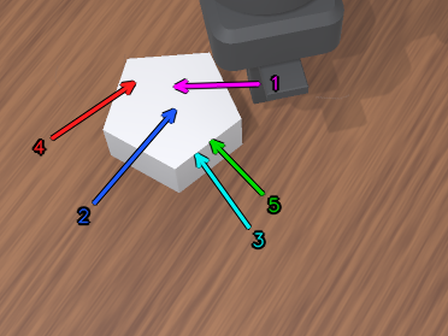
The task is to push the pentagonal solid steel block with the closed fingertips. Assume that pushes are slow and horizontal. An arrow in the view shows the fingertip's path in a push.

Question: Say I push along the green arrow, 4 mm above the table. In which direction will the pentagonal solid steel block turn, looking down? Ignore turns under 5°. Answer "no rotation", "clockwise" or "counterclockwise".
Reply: counterclockwise
